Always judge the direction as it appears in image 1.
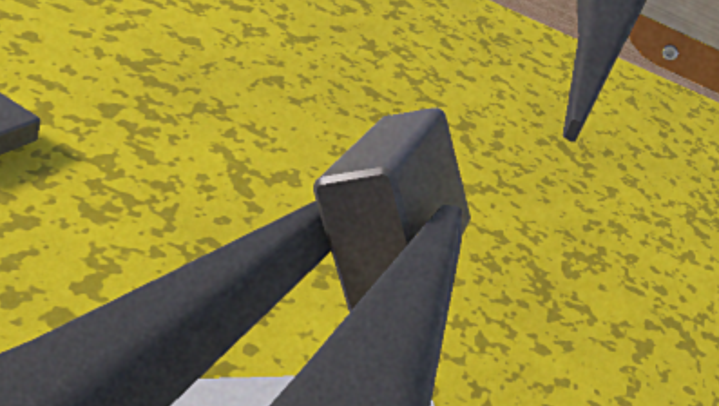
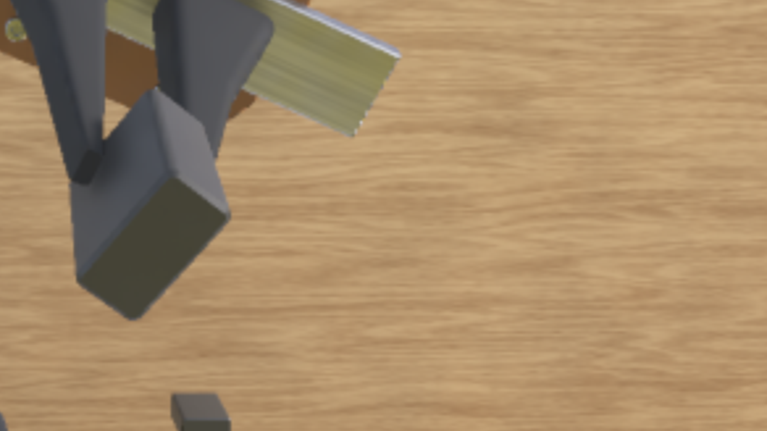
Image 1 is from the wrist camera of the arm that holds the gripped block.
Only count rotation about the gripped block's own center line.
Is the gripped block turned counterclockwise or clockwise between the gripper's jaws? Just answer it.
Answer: counterclockwise
